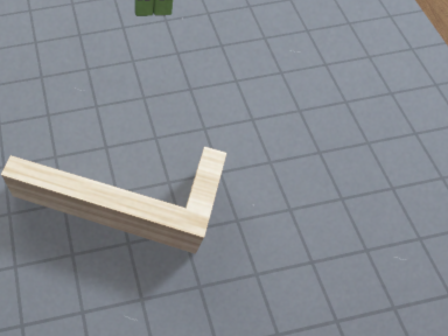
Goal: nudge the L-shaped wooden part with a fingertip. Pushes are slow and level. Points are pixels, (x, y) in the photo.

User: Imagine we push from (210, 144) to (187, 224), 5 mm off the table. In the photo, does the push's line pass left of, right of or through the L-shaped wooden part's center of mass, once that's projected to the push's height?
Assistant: Right of it

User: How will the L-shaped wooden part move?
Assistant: It slides, and turns clockwise by about 25° (seen from above).
